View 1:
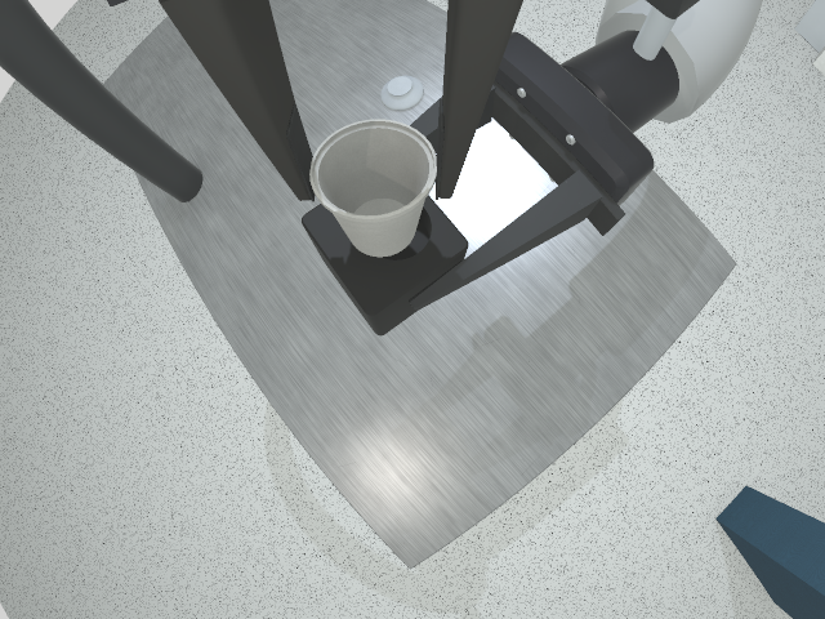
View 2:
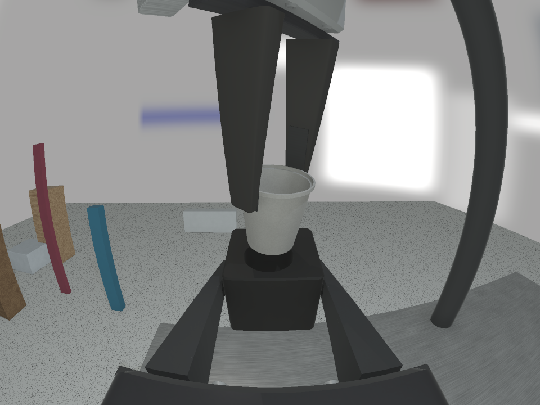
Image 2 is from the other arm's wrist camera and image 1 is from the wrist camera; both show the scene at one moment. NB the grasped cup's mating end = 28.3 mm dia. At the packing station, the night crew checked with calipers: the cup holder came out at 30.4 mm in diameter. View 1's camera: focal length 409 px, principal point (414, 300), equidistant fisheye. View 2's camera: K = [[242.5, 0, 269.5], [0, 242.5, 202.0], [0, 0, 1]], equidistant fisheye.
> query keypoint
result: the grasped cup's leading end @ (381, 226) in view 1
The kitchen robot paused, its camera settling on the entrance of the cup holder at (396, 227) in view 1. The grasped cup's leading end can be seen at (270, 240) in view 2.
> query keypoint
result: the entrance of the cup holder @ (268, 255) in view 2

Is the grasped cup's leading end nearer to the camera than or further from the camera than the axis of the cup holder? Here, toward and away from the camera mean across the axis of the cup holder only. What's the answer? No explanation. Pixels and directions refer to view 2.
further
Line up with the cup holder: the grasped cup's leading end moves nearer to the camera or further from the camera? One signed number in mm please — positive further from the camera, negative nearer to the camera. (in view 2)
-6.3
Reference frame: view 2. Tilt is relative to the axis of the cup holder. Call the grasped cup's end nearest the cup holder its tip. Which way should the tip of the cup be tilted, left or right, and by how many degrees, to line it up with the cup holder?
Right, 3.8 degrees
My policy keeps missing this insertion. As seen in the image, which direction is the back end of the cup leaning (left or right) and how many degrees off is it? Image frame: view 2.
Right, 3.8 degrees
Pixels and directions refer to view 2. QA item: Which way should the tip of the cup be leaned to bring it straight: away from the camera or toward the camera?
The tip should be leaned 2.3° toward the camera.
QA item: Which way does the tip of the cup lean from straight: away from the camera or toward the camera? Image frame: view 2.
The tip leans 2.3° away from the camera.
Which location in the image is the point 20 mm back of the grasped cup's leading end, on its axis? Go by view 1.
(377, 199)
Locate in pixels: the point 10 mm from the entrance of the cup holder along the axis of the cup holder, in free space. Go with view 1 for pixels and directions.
(395, 216)
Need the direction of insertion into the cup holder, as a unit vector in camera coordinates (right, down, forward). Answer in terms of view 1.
[-0.01, 0.25, 0.97]
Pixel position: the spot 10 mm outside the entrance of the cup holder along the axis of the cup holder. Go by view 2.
(268, 241)
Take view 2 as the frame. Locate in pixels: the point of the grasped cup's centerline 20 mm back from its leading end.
(273, 211)
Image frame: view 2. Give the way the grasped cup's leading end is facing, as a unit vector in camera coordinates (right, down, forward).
[-0.07, 0.88, 0.46]
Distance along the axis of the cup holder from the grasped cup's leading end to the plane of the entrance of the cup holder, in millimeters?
6.9 mm
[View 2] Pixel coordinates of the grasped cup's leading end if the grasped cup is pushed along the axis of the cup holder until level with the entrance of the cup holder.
(270, 249)
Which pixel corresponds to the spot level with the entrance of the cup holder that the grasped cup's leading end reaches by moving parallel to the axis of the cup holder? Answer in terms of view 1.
(382, 232)
